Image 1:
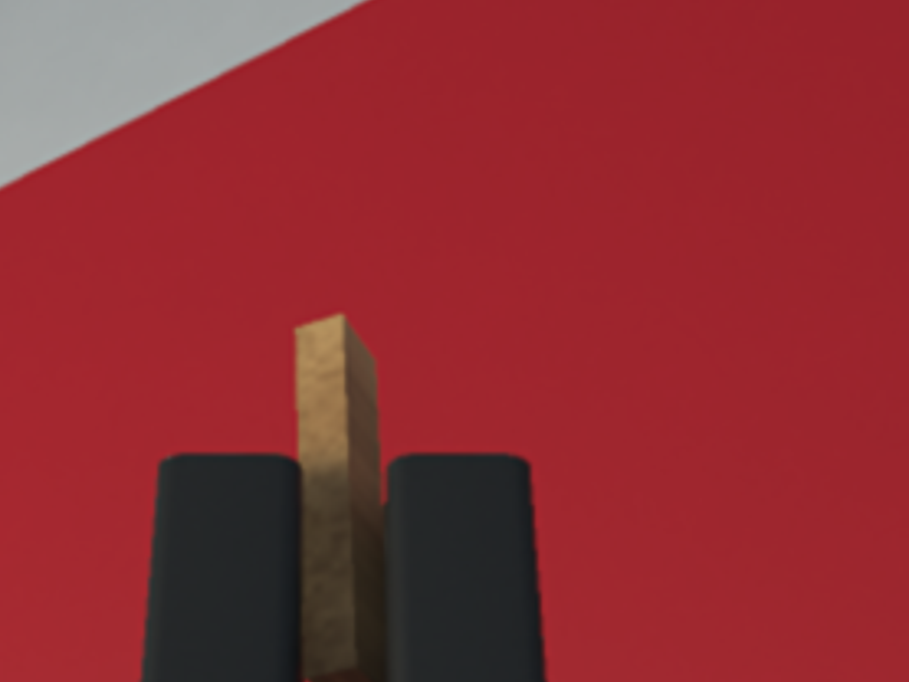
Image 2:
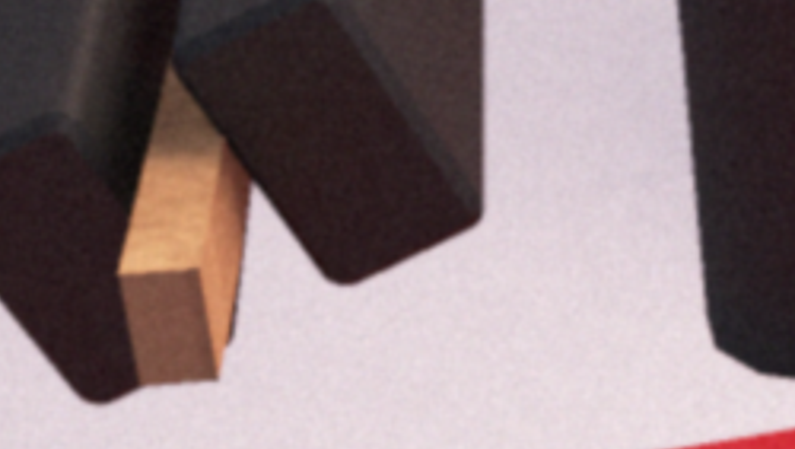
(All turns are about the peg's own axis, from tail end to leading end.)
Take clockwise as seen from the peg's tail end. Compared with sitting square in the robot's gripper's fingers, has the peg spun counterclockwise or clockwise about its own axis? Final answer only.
counterclockwise
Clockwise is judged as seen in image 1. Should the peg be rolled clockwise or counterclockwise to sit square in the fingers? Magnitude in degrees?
clockwise, 24°
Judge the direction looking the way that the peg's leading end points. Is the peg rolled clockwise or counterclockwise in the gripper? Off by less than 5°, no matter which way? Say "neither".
counterclockwise
